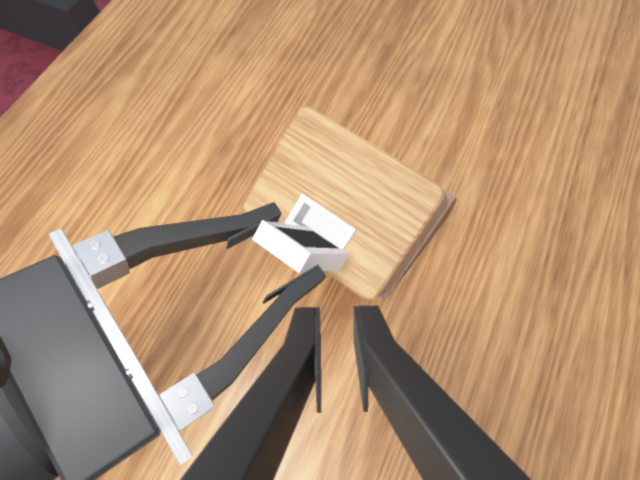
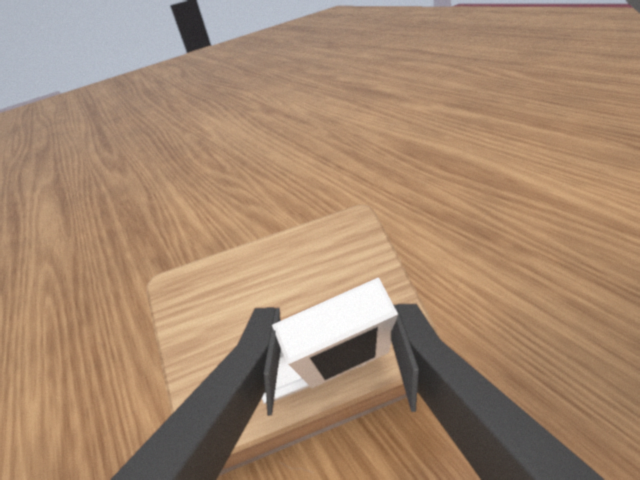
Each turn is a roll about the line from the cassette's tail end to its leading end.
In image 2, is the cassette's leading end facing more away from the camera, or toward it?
Away

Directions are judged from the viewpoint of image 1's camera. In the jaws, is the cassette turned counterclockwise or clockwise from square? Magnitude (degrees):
21.9 deg counterclockwise

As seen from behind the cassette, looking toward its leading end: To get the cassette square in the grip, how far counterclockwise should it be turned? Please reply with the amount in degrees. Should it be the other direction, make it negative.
-21.9
